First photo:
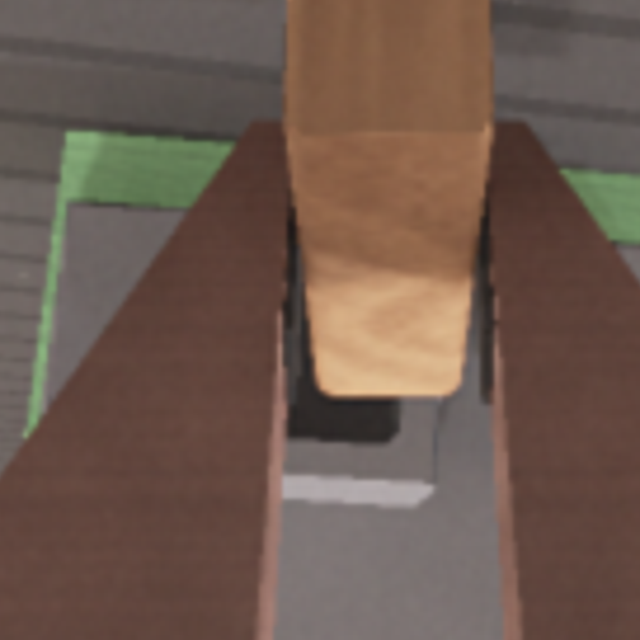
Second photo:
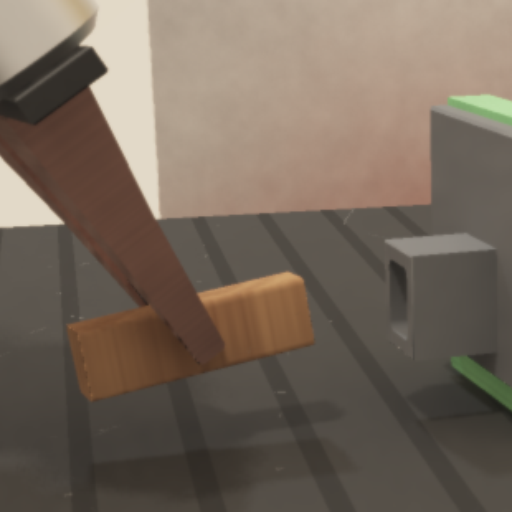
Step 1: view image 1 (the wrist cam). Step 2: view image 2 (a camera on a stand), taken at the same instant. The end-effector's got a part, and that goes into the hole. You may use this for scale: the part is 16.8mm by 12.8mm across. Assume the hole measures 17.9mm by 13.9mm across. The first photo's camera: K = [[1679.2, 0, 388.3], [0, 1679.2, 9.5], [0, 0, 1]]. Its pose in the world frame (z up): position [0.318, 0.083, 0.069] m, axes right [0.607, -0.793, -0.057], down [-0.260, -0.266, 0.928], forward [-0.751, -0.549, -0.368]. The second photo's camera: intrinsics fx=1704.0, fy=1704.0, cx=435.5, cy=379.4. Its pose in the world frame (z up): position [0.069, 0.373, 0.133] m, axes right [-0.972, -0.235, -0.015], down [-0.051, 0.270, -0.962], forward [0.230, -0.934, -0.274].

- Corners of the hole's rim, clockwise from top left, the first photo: (277, 263), (408, 273), (399, 446), (263, 437)
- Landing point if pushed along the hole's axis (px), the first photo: (369, 349)
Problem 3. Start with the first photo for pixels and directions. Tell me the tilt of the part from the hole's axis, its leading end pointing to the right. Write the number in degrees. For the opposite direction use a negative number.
5
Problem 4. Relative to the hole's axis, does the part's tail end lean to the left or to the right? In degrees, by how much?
Left, 5°
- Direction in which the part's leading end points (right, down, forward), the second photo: [0.90, -0.25, 0.35]
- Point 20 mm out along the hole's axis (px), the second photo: (318, 306)
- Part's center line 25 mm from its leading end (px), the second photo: (201, 332)
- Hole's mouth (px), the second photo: (398, 299)
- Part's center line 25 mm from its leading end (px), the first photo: (388, 197)
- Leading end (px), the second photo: (300, 308)
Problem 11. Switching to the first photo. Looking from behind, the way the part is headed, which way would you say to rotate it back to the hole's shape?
Clockwise.
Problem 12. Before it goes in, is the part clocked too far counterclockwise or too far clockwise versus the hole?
counterclockwise
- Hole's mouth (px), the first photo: (337, 353)
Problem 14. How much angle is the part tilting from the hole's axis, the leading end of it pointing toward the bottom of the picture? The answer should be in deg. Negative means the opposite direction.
8
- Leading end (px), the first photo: (388, 303)
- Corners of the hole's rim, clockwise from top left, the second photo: (389, 257), (406, 269), (407, 341), (390, 328)
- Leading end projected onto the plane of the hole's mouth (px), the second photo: (394, 299)
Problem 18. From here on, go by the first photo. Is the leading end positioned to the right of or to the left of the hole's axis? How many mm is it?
Right, 3.3 mm
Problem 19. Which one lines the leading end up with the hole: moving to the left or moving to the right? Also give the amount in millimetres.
Left, 3.3 mm
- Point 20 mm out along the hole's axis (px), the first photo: (349, 316)
